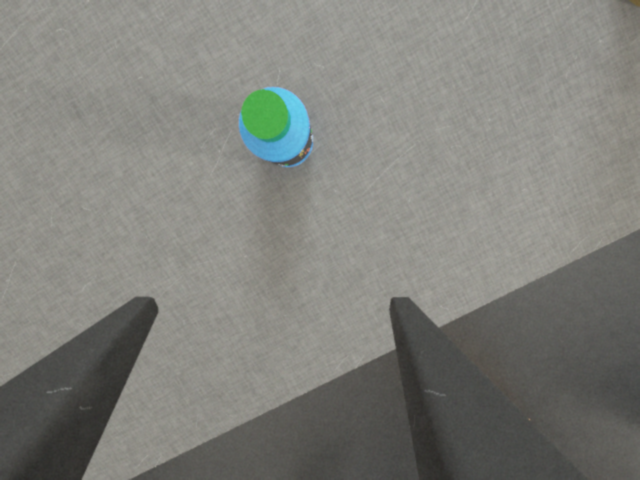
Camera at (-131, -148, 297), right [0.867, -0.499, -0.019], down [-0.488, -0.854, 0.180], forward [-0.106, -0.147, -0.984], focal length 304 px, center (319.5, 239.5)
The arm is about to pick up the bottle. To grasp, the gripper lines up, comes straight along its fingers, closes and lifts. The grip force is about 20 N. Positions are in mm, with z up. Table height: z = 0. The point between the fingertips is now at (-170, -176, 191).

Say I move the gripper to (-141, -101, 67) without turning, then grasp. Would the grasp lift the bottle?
Yes.

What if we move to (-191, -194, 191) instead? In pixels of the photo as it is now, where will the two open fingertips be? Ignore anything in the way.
(138, 366) and (362, 367)

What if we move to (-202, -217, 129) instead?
(209, 343) and (353, 344)

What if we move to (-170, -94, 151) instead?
(100, 123) and (287, 121)

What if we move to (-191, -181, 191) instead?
(119, 338) and (347, 339)
